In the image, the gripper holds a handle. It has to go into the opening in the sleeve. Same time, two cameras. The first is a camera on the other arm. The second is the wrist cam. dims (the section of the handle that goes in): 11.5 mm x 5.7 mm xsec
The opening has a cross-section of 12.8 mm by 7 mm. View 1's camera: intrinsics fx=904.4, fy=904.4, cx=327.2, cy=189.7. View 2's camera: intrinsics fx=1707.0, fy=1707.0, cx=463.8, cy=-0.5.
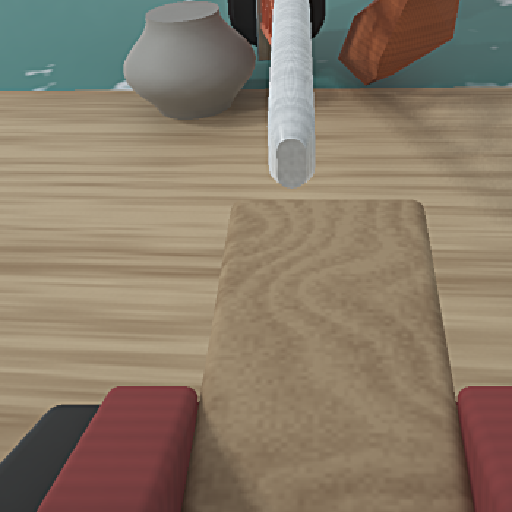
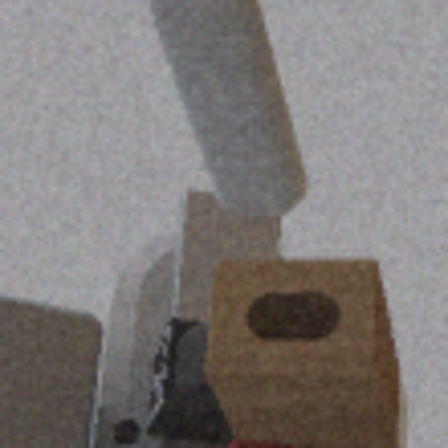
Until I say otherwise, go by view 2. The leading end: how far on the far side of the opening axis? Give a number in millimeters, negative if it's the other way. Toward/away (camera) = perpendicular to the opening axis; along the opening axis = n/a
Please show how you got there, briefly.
View 2: leading end at (267, 204), opening at (293, 316)
View 1: leading end at (291, 164), opening at (327, 299)
Let g be the gap along the axis, d the offset away from view 2's camera, and s the offset to the right in view 2
s ≈ 1.2 mm
In view 2 it looks 14.2 mm out along the axis: 0.42 g + 0.91 d - 0.01 s = 14.2
In view 1 it looks 16.0 mm out along the axis: 0.63 g + 0.25 d - 0.74 s = 16.0
Solving: g = 25.2 mm, d = 4.0 mm
=> 4.0
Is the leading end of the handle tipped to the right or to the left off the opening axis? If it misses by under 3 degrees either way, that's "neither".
neither
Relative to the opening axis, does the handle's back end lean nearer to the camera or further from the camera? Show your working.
Leading end at (267, 204)
30 mm back along its center line: (225, 74)
If it were straight, that would be at (228, 81)
The difference has a component of 7.9 px further from the camera
At about 7.57 px/mm, that's 7.9 / 7.57 = 1.0 mm
Its back end leans asin(1.0 / 30) = 2° that way, so its leading end points nearer to the camera
=> Further
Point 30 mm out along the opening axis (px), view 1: (327, 145)
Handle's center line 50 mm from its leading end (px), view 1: (291, 7)
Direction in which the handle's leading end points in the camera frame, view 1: [0.03, 0.54, -0.84]
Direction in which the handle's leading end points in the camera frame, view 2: [0.06, 0.58, 0.81]
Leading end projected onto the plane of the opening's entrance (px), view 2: (293, 287)
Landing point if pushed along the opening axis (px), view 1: (282, 297)
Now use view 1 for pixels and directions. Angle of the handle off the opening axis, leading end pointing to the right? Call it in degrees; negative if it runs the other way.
2
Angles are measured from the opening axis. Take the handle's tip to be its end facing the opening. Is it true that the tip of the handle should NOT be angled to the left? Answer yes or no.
no
